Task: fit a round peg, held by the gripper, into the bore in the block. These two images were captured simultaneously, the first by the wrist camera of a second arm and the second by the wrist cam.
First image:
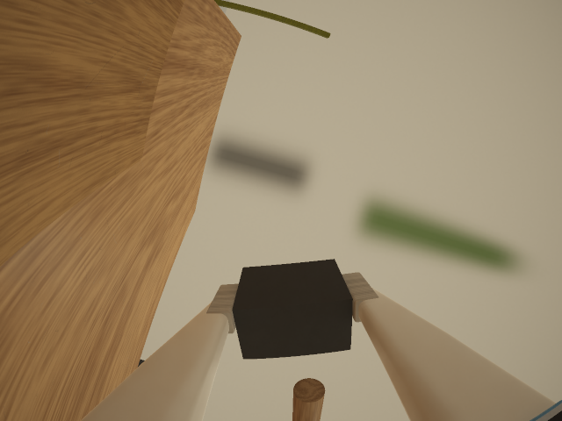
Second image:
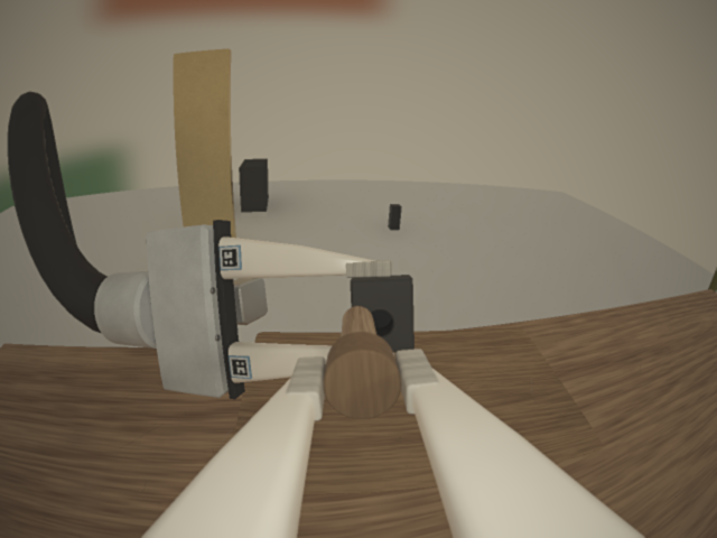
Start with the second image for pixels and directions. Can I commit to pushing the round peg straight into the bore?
Not yet. Swing the round peg's back end 4.5° to the left and 4.3° toward the top of the picture, pivoting on its tip. Shift the round peg 11.4 mm to the right and 7.9 mm toward the bottom of the picture. Then slide it straight in.

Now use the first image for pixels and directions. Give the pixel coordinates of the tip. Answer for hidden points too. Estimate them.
[309, 390]

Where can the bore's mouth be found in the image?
[286, 334]

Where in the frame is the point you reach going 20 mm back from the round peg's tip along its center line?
[307, 409]

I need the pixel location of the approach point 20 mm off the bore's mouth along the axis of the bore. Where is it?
[289, 364]

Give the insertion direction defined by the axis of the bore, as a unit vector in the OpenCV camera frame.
[-0.09, -0.96, -0.25]

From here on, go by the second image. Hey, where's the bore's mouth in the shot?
[379, 323]

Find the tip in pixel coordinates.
[357, 321]

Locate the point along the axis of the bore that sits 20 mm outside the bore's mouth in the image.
[379, 331]

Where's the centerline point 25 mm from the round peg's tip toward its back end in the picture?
[358, 336]

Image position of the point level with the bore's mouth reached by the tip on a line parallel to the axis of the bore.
[360, 310]

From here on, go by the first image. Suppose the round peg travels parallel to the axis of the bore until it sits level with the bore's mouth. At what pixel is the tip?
[306, 348]

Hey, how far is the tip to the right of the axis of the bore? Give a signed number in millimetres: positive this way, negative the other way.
+8.4

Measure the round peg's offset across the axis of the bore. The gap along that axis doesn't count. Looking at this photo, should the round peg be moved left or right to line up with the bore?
It should be moved left.
